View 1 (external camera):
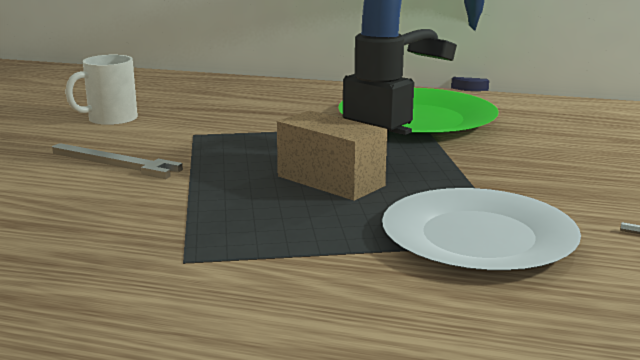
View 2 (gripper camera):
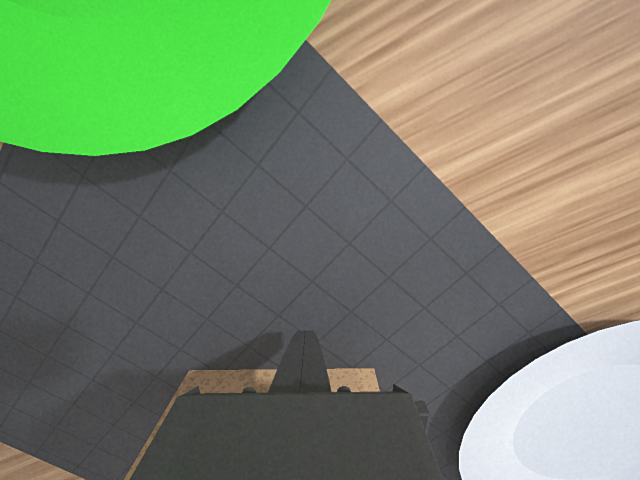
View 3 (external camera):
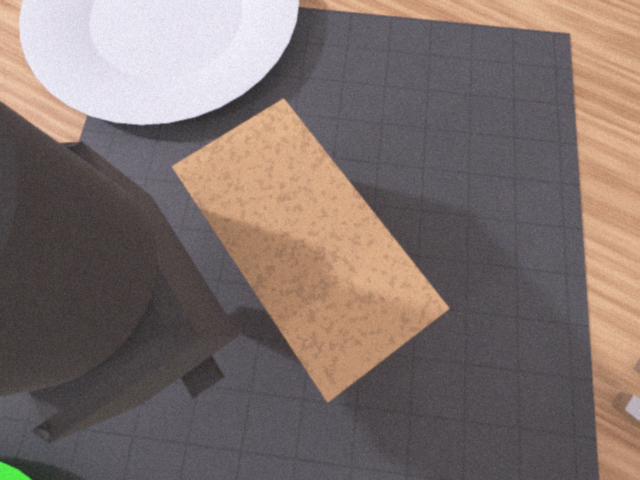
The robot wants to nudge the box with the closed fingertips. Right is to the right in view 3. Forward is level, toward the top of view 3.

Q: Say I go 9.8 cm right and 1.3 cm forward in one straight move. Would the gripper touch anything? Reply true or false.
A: true
